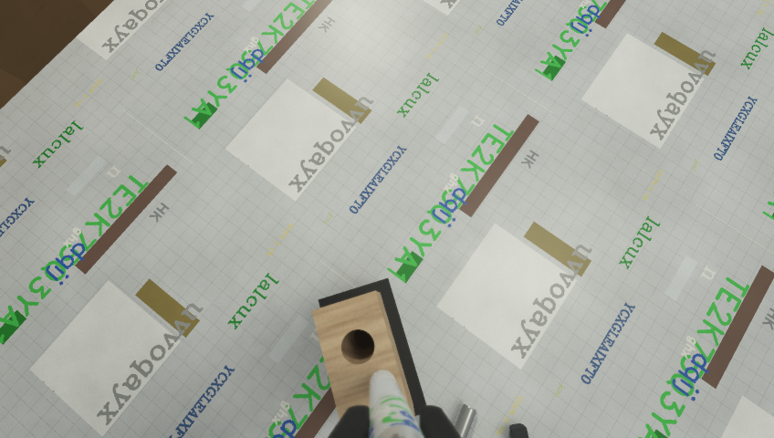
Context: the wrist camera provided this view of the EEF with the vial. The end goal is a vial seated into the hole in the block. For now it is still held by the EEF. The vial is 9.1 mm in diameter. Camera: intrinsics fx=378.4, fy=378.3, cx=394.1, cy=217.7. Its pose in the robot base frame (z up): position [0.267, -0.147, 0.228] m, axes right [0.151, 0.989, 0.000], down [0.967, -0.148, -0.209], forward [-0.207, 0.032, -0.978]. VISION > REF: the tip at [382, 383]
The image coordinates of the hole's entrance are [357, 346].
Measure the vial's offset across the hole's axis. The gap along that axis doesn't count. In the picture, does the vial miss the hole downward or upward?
It misses downward in the picture.

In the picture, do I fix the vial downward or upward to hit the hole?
Fix it upward in the picture.

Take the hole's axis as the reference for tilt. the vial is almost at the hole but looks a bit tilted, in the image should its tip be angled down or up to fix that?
its tip should be angled up.

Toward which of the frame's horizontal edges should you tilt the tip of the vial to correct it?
Toward the top edge

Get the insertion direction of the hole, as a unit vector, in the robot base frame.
[0.00, 0.00, -1.00]

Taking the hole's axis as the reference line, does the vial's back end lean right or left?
Right

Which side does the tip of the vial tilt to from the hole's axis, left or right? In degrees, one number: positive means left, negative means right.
3.7

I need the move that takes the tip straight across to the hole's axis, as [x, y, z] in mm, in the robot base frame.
[-12.7, -7.1, 0.0]
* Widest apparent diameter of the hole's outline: 35 px
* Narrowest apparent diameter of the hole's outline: 33 px
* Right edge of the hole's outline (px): [374, 346]
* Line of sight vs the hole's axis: 8.5°

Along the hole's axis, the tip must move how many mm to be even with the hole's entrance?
Hard to tell when looking along the axis: probably 0 to 9 mm. A look from the side would settle it.
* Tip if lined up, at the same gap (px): [356, 348]
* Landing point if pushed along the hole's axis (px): [382, 381]
